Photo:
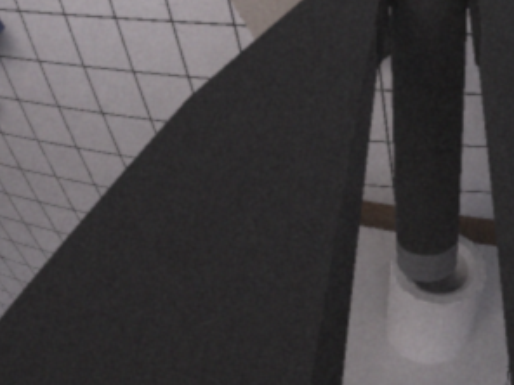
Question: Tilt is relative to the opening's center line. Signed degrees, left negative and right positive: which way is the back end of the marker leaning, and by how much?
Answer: -5.6°
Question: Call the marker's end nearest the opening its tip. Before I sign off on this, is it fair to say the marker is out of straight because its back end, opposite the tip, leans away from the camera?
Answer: Yes
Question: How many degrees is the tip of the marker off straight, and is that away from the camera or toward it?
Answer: 7.2°, toward the camera
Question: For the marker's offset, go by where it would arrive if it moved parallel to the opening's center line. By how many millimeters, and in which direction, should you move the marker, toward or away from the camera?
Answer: 8.3 mm away from the camera
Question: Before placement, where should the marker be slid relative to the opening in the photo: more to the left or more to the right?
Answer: It should be slid more to the right.
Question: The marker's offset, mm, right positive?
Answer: -3.4 mm
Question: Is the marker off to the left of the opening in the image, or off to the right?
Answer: It's off to the left.
